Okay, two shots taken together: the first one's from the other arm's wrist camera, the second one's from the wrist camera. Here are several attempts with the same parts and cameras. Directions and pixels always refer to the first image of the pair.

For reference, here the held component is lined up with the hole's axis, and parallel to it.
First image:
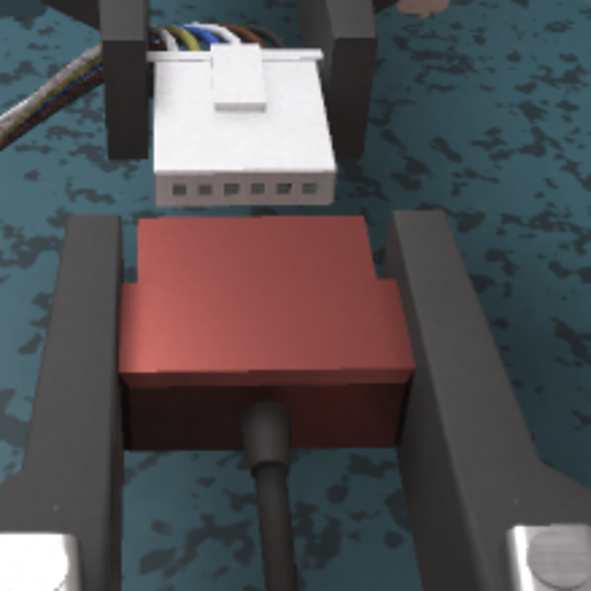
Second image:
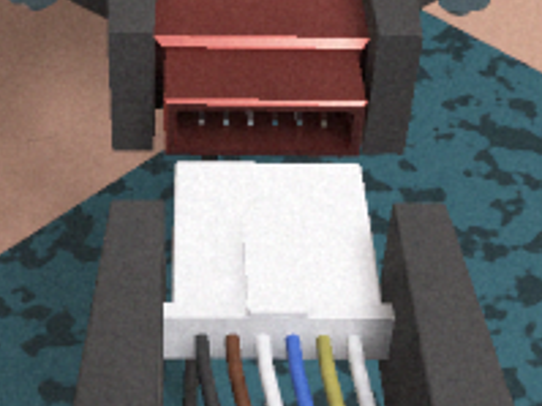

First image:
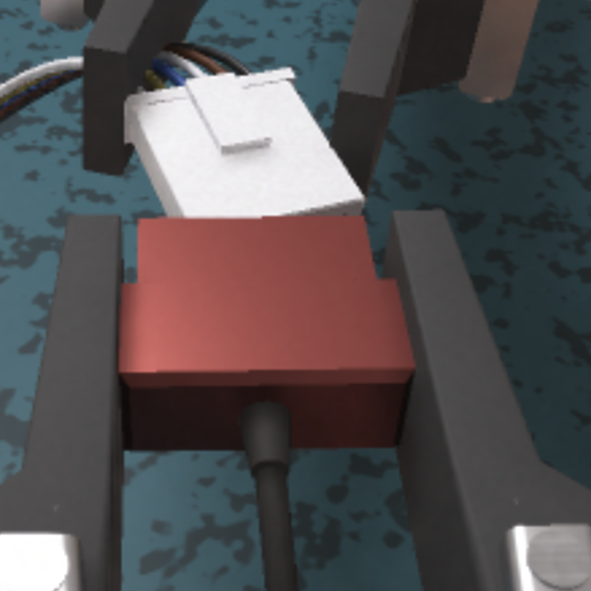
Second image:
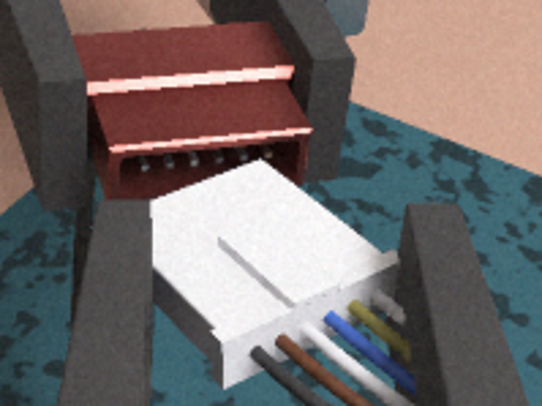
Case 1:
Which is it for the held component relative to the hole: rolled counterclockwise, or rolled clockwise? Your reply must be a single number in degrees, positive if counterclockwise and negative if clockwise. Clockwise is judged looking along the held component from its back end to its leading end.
3

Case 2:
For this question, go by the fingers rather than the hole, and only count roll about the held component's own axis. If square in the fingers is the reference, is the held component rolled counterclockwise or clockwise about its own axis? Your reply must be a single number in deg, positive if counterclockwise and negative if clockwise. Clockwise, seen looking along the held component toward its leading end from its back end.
2

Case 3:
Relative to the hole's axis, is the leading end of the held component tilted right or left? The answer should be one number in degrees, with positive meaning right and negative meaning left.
18

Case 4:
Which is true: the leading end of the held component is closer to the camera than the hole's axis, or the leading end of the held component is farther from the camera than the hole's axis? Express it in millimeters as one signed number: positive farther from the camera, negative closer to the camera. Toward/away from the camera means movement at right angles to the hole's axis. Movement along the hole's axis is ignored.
2.5

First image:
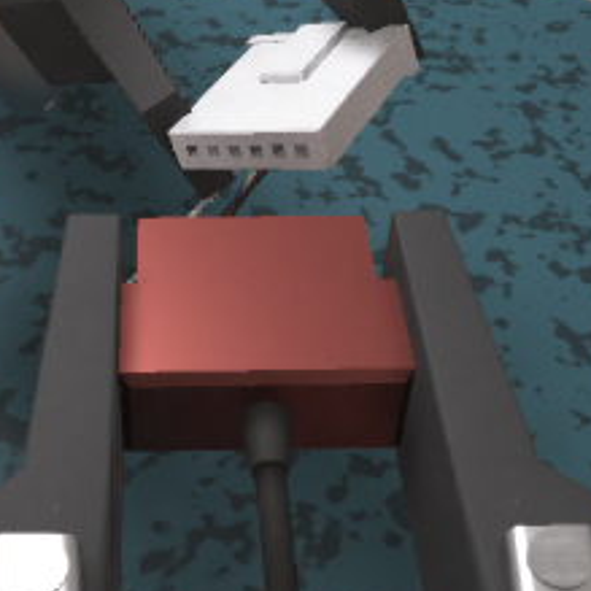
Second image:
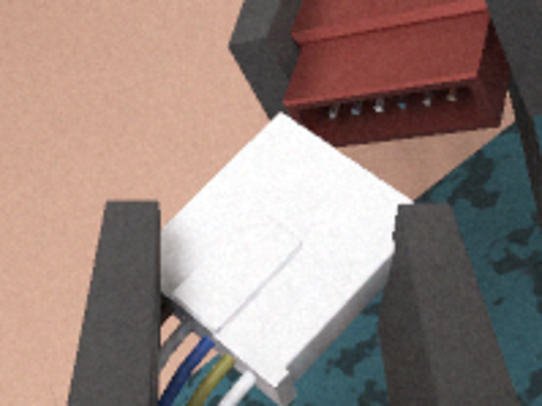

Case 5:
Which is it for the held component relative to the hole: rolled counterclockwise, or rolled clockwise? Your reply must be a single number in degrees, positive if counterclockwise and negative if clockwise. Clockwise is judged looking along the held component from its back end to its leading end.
-22

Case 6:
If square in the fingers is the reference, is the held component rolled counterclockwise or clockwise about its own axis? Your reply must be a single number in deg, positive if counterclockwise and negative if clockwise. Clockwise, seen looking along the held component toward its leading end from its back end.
17

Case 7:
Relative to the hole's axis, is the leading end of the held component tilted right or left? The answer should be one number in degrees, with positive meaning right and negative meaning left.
-31

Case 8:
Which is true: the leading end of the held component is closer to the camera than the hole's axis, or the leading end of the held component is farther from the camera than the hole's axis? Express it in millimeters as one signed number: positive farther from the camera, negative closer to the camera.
-3.2
